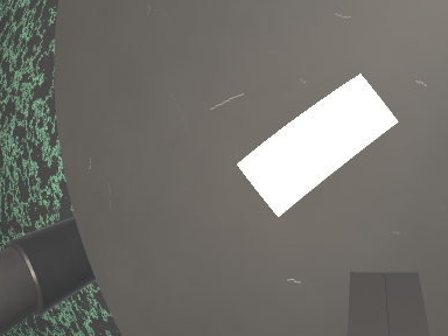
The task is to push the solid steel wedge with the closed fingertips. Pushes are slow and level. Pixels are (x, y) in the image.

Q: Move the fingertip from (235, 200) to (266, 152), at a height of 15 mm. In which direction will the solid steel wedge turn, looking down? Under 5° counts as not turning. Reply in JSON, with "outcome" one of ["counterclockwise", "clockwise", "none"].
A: {"outcome": "clockwise"}
